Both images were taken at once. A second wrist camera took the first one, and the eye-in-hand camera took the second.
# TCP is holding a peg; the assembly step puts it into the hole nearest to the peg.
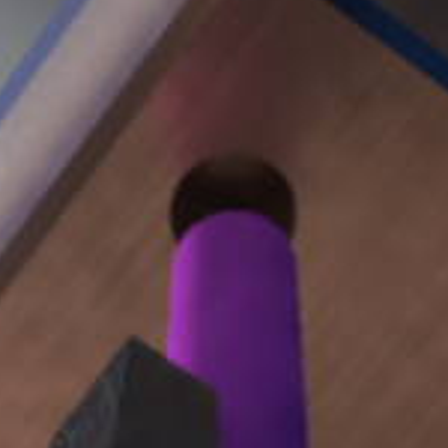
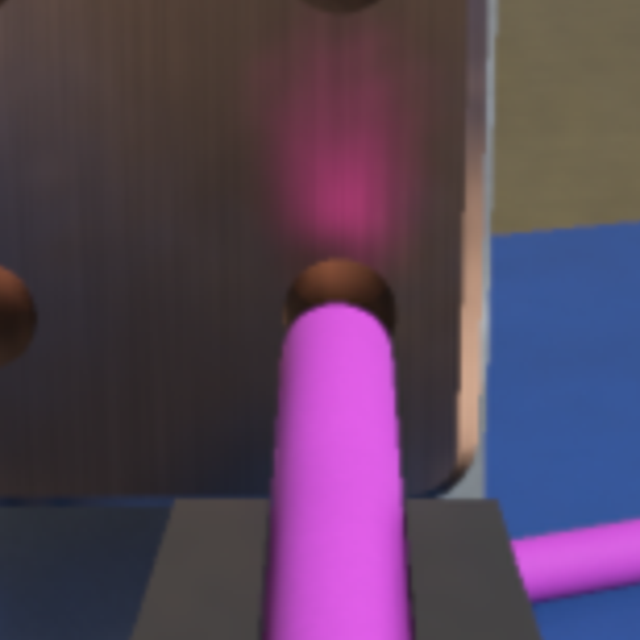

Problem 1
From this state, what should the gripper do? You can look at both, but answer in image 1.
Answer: It's lined up and straight, so push it straight in.
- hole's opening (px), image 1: (233, 215)
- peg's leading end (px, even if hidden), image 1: (235, 264)
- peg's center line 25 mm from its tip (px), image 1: (234, 410)
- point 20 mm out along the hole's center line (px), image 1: (233, 316)
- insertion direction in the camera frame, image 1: [0.00, -0.45, 0.89]
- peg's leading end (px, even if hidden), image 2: (336, 352)
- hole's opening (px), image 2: (339, 314)
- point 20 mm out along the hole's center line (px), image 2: (340, 402)
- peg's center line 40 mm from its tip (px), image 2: (336, 578)
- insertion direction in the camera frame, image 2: [0.00, -0.45, 0.89]
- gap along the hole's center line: 10 mm
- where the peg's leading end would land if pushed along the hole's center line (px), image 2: (336, 312)
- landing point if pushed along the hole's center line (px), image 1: (235, 218)
